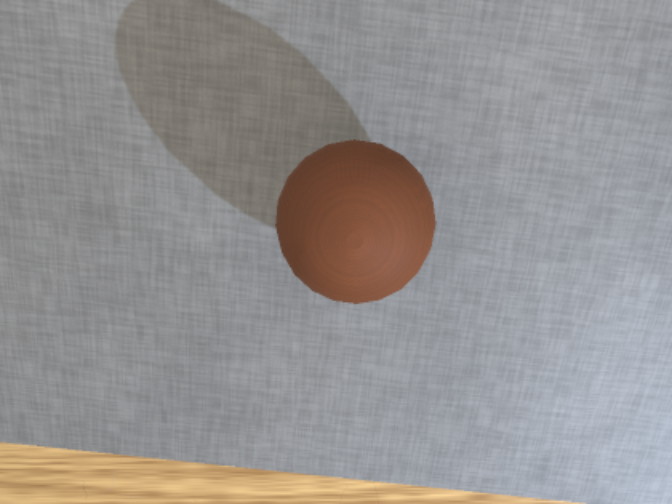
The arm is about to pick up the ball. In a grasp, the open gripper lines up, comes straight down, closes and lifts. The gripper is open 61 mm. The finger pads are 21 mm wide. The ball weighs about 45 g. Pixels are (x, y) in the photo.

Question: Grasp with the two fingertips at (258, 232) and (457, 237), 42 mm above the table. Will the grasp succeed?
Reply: No.
